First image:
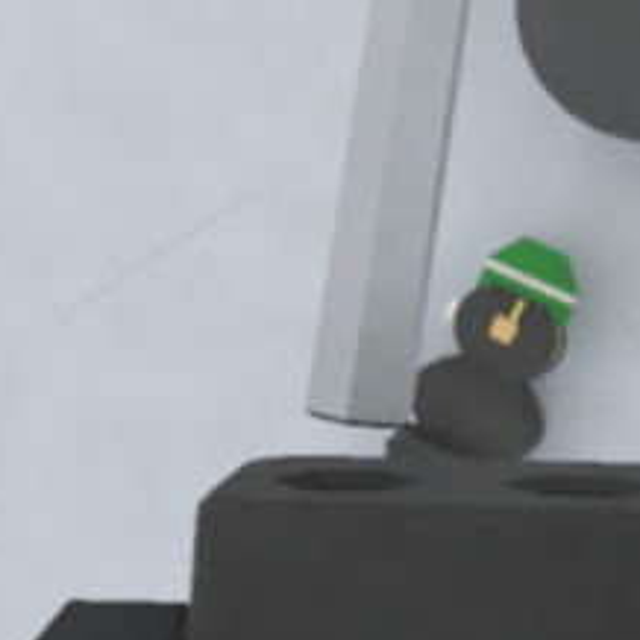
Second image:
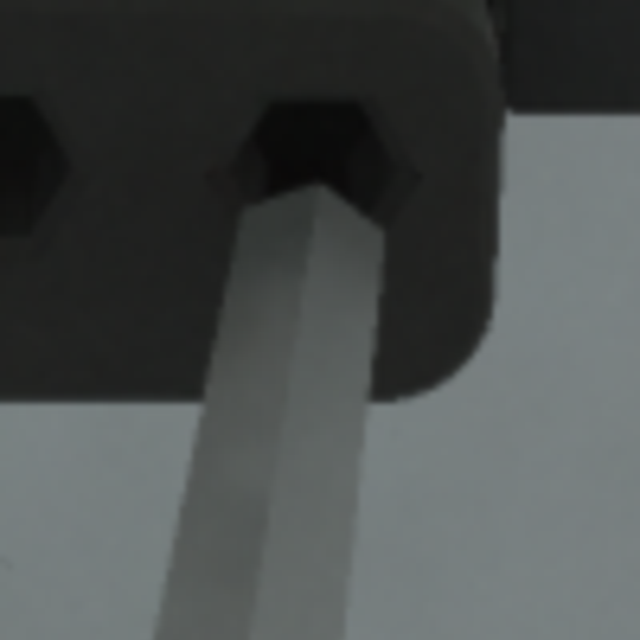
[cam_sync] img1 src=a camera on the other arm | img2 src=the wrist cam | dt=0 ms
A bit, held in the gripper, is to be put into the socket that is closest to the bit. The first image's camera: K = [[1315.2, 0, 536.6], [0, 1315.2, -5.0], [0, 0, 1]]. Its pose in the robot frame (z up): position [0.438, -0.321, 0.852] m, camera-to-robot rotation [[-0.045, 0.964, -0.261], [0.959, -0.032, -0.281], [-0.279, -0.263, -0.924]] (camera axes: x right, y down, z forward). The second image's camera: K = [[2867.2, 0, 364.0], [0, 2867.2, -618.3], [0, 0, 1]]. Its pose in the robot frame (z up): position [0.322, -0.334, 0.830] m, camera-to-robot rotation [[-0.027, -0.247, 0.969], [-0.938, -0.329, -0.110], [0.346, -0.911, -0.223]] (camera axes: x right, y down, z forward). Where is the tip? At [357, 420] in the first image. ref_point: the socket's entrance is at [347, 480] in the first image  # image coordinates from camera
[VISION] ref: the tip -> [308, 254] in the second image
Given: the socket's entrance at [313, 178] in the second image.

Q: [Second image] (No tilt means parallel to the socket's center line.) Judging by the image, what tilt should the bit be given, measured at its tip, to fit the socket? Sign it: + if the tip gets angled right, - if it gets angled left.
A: -6°

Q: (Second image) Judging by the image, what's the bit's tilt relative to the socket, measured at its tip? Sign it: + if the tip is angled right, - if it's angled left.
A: 6°

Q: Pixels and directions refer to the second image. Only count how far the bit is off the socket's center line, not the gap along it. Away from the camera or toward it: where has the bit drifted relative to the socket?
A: Away from it

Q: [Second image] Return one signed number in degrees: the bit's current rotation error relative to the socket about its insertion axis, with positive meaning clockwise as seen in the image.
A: -23

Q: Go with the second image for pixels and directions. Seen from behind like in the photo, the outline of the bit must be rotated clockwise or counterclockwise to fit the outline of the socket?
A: clockwise

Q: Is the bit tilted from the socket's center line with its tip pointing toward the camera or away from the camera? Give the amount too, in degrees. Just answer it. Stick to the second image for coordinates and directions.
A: 1° away
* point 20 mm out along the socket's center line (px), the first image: [363, 185]
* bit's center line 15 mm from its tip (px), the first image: [390, 207]
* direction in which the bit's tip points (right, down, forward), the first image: [-0.13, 0.97, -0.20]
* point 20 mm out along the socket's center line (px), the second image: [328, 399]
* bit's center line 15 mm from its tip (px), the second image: [282, 424]
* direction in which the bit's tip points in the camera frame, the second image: [0.05, -0.18, 0.98]
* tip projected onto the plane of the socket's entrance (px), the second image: [306, 217]
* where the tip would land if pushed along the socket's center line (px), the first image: [354, 475]
